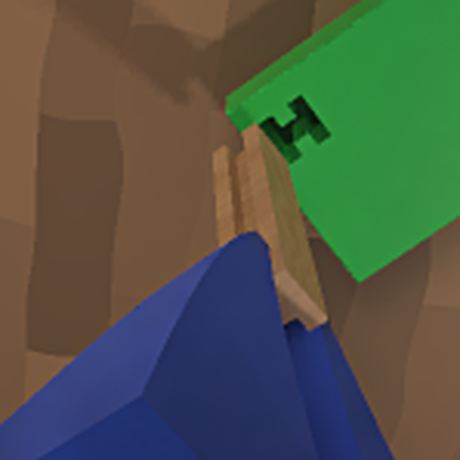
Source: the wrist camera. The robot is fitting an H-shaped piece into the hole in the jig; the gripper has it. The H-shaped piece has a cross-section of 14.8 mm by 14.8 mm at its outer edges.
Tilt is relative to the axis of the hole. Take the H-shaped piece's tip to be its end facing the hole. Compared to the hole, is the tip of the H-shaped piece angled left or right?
Left.

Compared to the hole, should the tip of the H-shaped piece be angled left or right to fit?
Right.

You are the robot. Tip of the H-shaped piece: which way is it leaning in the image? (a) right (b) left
b

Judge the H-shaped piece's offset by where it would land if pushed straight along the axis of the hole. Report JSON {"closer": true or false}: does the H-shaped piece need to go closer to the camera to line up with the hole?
{"closer": true}

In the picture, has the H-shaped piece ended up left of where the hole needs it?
Yes

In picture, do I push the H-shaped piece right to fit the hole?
Yes

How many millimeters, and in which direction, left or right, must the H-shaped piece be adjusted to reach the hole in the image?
13 mm, right

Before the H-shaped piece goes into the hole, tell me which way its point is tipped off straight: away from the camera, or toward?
Toward
